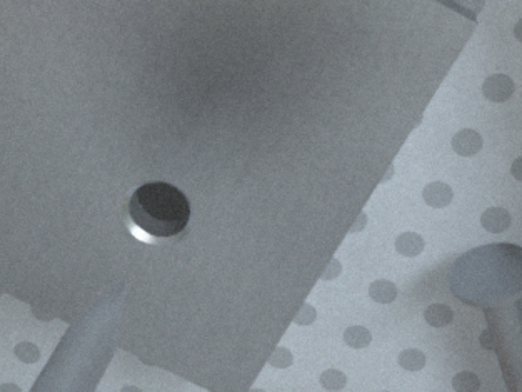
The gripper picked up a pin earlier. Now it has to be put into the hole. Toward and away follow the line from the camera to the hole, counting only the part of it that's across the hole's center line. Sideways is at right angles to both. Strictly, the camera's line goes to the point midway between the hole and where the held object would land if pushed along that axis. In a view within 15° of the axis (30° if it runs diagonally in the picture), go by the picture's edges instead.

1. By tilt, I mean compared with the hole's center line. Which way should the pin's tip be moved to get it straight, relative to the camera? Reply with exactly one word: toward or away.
away
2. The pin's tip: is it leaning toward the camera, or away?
toward
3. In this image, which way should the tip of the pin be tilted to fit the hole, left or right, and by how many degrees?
Left, 3 degrees
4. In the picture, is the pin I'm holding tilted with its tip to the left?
No
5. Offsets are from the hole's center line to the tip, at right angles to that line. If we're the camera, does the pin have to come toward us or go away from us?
toward us
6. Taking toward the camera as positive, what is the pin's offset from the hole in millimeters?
-2.7 mm
